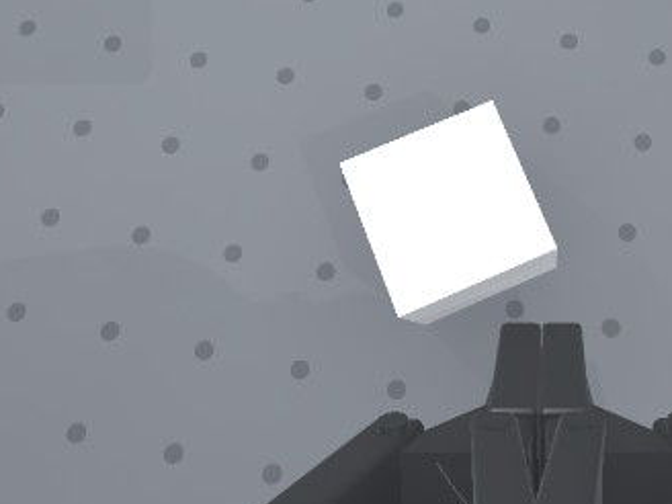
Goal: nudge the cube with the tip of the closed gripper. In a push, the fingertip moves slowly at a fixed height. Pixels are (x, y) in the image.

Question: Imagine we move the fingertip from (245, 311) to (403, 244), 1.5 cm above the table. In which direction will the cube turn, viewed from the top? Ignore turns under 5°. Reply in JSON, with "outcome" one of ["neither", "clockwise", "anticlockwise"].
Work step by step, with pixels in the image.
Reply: In the image, it goes mostly right.
The center of mass is at (456, 219).
The push's line passes through the center of mass.
Pushing right, through the center of mass, slides it with almost no turn.
Answer: {"outcome": "neither"}
